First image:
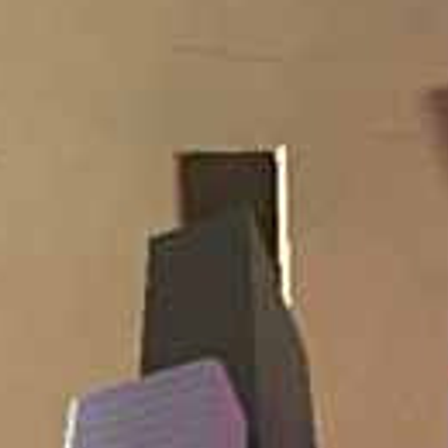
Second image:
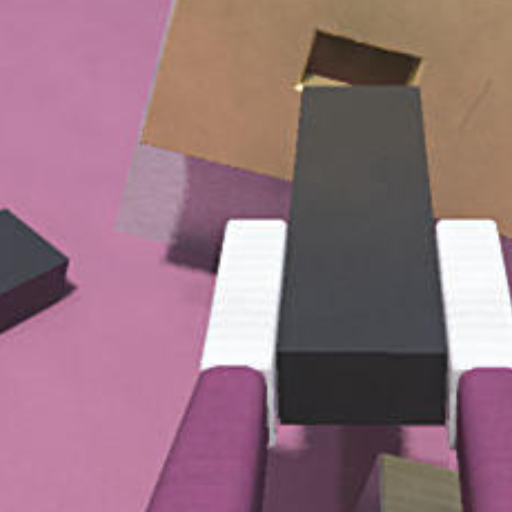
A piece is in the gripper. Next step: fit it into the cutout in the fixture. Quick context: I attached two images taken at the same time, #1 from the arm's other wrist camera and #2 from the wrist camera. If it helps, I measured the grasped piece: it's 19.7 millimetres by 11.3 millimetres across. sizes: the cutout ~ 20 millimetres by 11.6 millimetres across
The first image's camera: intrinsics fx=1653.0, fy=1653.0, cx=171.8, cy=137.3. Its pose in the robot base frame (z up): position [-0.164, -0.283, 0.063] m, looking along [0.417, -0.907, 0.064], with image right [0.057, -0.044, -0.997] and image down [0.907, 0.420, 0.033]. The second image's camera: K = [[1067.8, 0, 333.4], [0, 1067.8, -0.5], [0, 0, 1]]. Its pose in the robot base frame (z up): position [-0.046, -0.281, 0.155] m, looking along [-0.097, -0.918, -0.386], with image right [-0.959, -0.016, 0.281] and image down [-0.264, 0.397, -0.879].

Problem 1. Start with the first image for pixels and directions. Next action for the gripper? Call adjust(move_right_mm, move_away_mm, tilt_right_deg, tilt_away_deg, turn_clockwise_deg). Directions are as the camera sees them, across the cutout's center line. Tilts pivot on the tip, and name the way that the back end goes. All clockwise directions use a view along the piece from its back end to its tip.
adjust(0.0, -0.1, -1, 0, 17)
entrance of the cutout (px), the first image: [231, 230]
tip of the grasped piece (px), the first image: [229, 297]
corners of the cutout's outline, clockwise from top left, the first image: [177, 155], [277, 152], [283, 302], [186, 305]
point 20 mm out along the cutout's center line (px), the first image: [229, 318]
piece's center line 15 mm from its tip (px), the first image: [230, 372]
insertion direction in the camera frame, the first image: [0.04, -0.42, 0.91]
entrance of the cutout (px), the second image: [360, 73]
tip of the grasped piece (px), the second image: [360, 115]
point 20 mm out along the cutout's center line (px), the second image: [361, 129]
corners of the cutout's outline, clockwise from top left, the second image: [316, 31], [422, 60], [402, 113], [299, 86]
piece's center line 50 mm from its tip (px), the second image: [361, 317]
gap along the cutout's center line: 15.4 mm
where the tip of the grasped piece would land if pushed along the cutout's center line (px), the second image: [360, 73]
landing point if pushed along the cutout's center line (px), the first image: [231, 230]
